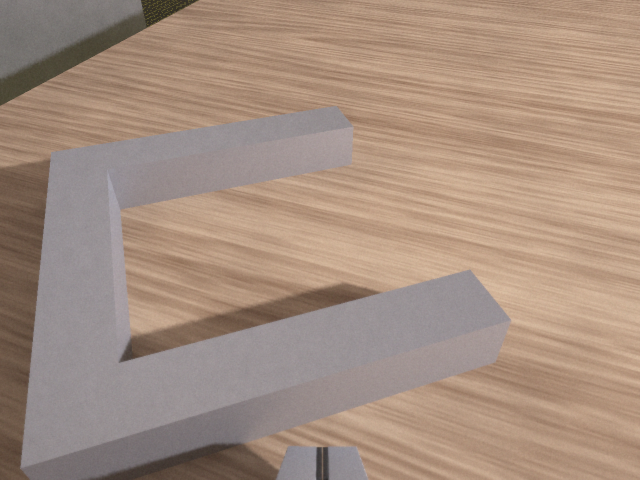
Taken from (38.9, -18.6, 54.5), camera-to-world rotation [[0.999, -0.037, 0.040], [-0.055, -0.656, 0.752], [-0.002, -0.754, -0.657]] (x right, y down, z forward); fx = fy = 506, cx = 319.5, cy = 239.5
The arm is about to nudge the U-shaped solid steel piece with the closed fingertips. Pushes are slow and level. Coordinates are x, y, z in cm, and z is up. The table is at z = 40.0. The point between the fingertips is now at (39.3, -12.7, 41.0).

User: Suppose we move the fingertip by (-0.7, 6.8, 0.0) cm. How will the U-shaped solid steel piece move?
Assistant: It slides, and turns counterclockwise by about 10° (seen from above).

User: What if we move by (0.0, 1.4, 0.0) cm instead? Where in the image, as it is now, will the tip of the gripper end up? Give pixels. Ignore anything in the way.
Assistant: (319, 430)
